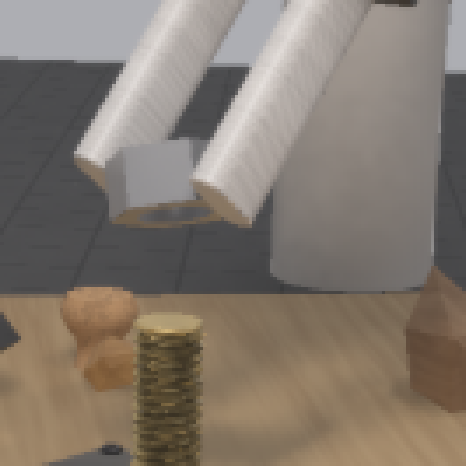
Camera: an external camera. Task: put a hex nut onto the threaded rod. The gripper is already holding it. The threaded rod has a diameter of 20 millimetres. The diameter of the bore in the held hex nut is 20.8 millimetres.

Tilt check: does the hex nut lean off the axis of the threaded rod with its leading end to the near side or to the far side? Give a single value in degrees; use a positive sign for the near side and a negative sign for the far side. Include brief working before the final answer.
If it were straight, the hex nut would be seen about 79° from end-on
It's seen about 101° from end-on
Its top leans 101 - 79 = 22° to the far side, so its leading end points to the near side
So: 22
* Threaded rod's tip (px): (168, 321)
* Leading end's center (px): (175, 214)
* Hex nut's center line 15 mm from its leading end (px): (170, 161)
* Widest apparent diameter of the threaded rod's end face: 66 px
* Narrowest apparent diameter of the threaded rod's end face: 15 px
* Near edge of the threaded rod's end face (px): (168, 328)
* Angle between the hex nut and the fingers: 34°
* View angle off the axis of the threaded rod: 77°
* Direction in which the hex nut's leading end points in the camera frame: [0.10, 0.99, -0.10]
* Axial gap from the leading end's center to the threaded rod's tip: 27.8 mm
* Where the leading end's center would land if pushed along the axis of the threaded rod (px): (173, 313)
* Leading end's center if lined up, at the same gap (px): (170, 220)
